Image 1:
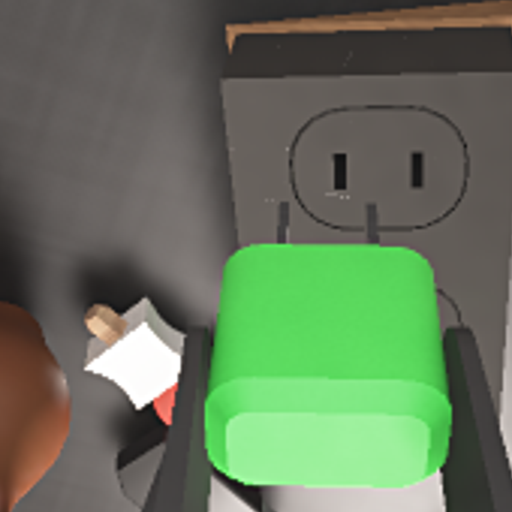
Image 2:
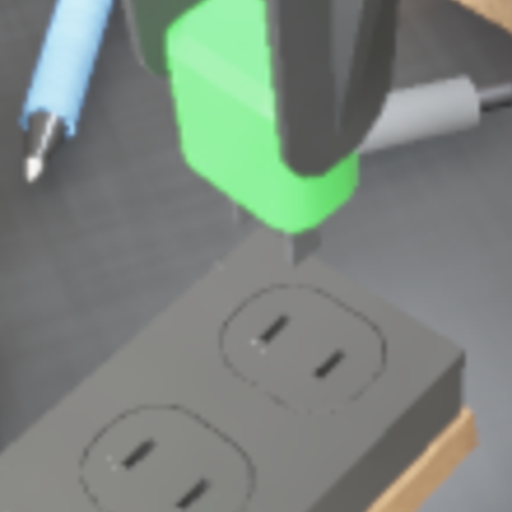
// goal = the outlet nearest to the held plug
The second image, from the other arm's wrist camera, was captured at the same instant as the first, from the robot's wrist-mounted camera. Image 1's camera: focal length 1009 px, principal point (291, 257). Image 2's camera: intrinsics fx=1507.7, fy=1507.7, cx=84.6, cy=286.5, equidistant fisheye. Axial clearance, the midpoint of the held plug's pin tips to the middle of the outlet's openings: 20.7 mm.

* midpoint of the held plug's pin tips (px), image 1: (327, 218)
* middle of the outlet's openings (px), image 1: (378, 170)
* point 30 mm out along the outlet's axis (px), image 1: (375, 273)
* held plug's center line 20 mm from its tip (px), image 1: (327, 304)
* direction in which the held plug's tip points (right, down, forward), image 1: [0.03, -0.60, 0.80]
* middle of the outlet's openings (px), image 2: (302, 346)
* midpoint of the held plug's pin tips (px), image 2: (277, 235)
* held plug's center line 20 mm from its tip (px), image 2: (269, 156)
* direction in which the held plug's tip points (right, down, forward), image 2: [0.16, 0.59, 0.79]
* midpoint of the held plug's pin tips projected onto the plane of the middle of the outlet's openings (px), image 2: (285, 314)
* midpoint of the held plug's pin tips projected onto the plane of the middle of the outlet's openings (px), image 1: (334, 152)
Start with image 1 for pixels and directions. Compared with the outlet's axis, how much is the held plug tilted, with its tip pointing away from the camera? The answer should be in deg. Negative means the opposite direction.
-3
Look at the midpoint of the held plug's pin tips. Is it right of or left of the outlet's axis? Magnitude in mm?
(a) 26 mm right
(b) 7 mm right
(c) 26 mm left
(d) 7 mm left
d
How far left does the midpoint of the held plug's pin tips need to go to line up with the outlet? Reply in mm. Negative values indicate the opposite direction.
-7
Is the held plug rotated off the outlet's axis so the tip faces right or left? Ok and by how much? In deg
3° left
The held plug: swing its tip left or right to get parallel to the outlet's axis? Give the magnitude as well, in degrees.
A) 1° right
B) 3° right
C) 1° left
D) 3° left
B
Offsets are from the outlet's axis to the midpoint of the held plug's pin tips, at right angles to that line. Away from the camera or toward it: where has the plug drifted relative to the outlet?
Toward it
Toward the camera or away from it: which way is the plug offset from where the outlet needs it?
Toward
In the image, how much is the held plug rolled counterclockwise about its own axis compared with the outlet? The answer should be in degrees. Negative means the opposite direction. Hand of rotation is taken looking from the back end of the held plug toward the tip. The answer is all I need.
-4
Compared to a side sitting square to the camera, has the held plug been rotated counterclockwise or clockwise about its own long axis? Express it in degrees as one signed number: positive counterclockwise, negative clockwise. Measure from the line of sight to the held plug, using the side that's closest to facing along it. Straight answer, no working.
-1
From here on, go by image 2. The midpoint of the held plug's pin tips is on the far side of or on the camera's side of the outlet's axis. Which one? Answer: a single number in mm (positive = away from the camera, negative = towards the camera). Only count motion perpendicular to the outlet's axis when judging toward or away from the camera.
8
